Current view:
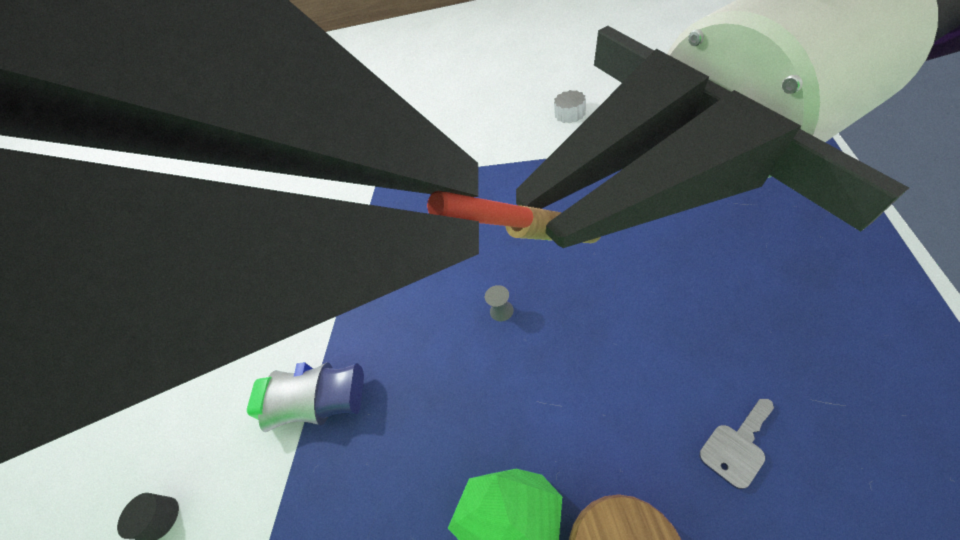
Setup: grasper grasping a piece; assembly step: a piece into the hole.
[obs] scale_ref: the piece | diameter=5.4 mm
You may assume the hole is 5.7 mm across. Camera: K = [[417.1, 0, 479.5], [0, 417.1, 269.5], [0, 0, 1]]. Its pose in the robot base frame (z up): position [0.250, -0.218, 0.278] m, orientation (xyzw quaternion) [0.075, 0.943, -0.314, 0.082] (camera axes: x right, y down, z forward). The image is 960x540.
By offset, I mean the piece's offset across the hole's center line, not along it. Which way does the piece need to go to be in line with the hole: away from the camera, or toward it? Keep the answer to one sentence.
It needs to go away from the camera.

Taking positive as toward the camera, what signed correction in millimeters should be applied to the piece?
-7.8 mm

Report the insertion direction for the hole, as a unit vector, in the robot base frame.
[-0.59, -0.39, -0.71]

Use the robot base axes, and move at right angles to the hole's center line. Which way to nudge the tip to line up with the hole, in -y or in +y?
-y

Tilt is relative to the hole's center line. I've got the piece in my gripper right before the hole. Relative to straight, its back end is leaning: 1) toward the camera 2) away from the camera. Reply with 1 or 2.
1

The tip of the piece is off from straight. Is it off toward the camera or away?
away

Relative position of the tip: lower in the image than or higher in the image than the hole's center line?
Higher

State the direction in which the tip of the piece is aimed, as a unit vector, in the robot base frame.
[-0.49, -0.46, -0.74]

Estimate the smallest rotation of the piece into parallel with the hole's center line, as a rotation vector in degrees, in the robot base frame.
[2, 5, -5]

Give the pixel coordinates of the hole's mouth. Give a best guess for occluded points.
[517, 221]

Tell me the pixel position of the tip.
[525, 217]

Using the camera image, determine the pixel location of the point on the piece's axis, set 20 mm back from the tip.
[480, 211]

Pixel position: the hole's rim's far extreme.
[509, 220]

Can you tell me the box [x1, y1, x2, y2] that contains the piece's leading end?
[517, 209, 532, 226]

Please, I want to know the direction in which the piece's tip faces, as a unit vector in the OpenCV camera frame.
[0.59, -0.03, 0.81]

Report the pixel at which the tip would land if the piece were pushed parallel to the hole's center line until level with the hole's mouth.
[540, 219]

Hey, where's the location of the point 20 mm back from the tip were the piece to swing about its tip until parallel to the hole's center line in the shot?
[471, 210]
